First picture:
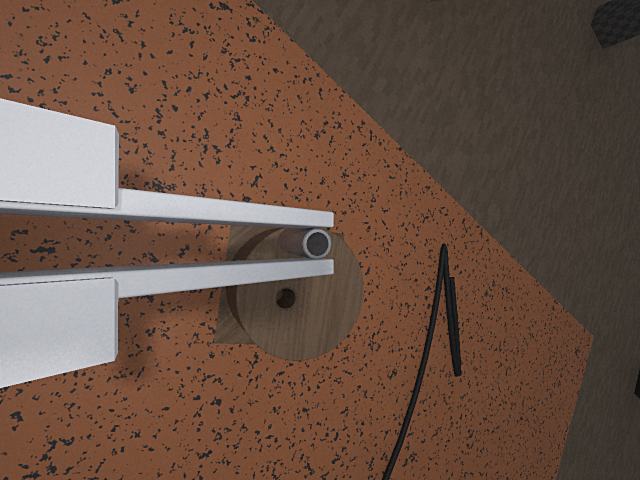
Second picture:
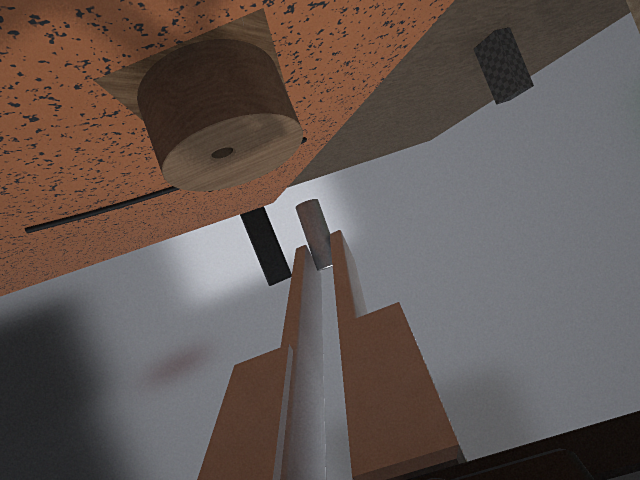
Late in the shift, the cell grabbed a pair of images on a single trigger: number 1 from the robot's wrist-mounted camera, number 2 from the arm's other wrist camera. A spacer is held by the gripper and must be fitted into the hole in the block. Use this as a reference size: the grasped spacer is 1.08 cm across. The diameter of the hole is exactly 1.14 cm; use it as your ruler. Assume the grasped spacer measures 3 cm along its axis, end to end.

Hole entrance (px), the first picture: (286, 298)
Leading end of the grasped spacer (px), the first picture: (290, 240)
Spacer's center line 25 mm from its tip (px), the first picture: (312, 243)
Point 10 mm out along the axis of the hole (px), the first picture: (292, 301)
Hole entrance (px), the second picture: (223, 154)
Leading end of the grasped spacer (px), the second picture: (306, 203)
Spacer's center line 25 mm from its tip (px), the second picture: (325, 256)
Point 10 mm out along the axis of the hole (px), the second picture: (229, 172)
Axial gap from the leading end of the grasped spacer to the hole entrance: 44.8 mm
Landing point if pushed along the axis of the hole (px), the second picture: (270, 116)
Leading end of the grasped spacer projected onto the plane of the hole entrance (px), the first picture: (264, 241)
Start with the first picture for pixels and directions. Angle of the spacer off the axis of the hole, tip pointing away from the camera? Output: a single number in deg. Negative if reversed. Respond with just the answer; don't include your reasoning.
-1
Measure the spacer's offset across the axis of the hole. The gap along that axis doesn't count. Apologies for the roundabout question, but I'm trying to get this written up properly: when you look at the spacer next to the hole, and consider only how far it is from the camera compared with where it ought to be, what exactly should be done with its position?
Move it farther from the camera
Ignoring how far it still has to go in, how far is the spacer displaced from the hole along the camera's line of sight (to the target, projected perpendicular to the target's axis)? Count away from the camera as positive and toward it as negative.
-20.9 mm
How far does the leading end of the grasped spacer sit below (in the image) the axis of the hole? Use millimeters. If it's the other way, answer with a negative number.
-27.5
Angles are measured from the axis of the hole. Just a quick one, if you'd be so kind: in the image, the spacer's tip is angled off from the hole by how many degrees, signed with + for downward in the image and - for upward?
-3°
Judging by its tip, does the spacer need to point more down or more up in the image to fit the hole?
down
